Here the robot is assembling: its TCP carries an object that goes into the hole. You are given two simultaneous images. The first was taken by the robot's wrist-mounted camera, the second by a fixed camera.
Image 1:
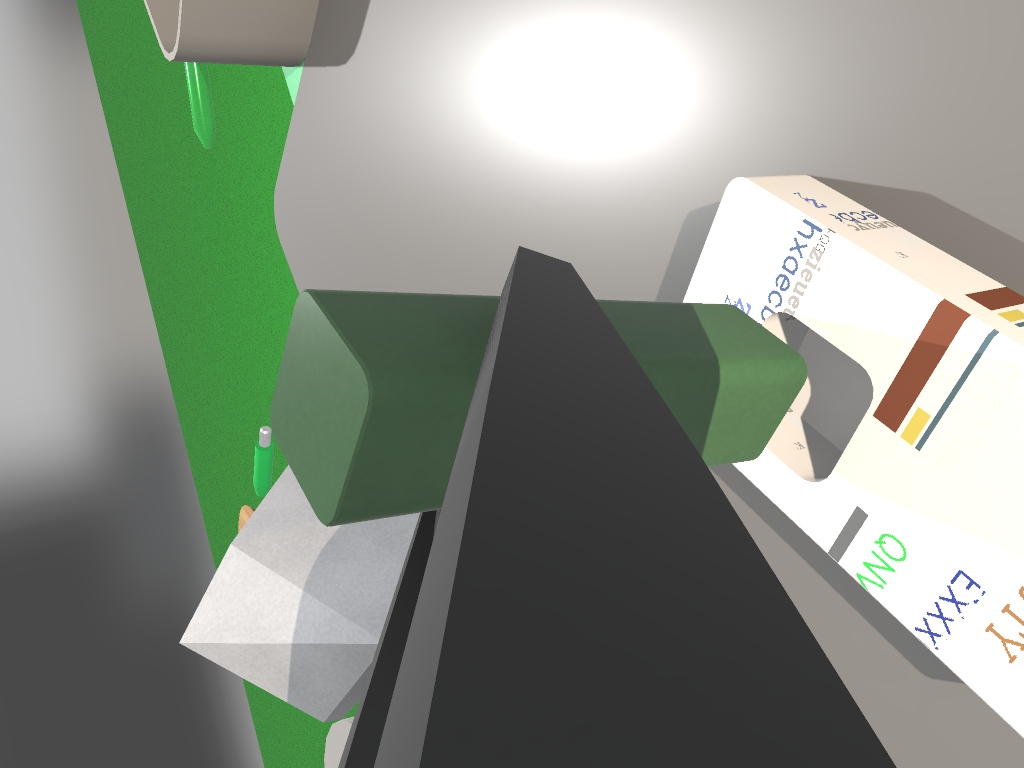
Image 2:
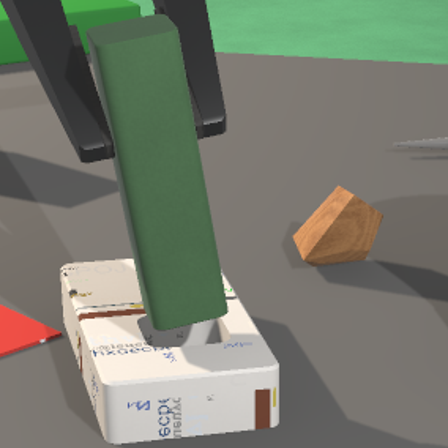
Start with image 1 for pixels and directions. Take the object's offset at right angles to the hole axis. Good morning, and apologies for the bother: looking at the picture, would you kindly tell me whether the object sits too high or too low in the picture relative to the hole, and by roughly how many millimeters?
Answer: Too high, by 4 mm
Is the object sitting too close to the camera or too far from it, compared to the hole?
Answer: Too far
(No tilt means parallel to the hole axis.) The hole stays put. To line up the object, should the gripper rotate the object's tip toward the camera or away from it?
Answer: Rotate the tip 7° toward the camera.
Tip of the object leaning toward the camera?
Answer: No
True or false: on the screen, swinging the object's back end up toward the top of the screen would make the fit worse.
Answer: True
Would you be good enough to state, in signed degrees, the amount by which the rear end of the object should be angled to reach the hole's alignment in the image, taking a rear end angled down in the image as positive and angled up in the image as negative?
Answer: +6°
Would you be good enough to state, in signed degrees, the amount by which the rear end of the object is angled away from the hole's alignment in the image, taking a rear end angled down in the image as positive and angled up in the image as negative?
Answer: -6°
